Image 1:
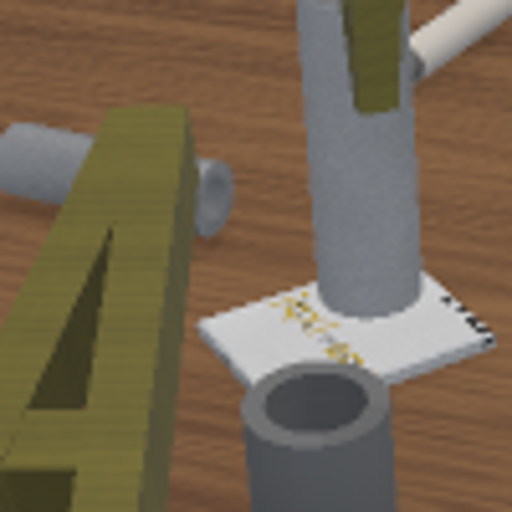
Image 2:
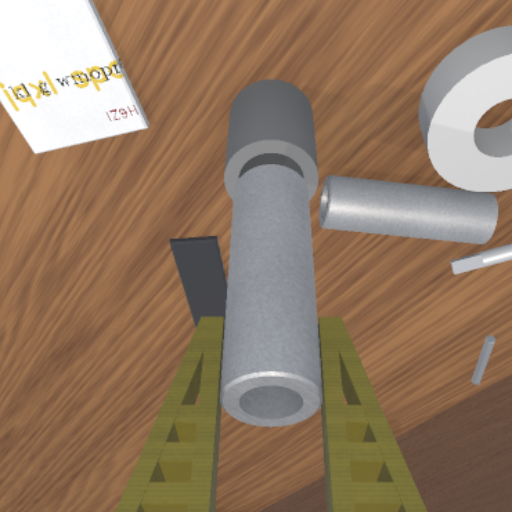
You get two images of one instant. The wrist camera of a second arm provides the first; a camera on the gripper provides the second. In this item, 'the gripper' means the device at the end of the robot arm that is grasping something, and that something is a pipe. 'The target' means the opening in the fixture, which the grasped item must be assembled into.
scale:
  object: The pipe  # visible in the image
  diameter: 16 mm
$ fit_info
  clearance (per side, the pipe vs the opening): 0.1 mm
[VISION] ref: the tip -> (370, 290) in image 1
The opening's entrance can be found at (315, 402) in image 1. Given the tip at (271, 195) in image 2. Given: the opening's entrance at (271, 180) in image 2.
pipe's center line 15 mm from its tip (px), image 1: (365, 205)
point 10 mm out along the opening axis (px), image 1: (311, 348)
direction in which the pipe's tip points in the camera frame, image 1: [0.04, 0.90, 0.42]
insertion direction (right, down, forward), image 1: [0.04, 0.90, 0.42]
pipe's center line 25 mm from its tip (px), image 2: (271, 280)
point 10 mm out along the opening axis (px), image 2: (271, 206)
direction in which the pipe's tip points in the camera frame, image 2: [0.00, -0.75, 0.66]
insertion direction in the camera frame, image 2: [0.00, -0.75, 0.66]
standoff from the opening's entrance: 18 mm
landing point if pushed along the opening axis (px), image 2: (271, 146)
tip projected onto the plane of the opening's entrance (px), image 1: (377, 389)
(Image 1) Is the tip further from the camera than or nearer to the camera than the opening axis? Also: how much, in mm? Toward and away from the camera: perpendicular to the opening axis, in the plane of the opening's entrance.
2 mm further
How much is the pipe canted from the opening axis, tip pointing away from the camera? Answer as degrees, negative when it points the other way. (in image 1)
0
